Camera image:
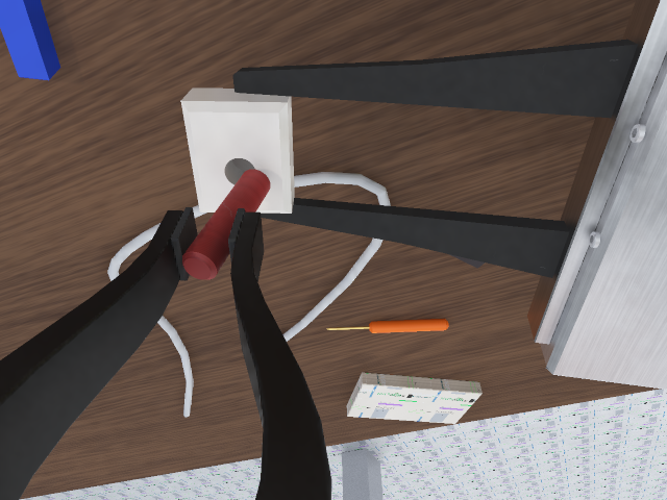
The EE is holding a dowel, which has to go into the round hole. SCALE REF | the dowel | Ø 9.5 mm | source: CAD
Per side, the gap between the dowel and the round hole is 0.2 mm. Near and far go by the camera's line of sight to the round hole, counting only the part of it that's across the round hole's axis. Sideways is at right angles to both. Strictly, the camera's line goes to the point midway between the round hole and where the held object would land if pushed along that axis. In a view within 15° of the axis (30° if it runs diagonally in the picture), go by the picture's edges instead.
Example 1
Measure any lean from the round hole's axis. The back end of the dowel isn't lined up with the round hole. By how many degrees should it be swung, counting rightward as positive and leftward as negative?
+10°
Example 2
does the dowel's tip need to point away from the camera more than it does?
yes
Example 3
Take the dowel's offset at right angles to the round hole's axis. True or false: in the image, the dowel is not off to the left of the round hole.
True
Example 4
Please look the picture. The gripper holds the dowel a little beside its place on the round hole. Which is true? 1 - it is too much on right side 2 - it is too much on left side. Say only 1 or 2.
1
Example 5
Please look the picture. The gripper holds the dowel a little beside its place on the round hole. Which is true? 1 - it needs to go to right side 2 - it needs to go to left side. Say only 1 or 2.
2
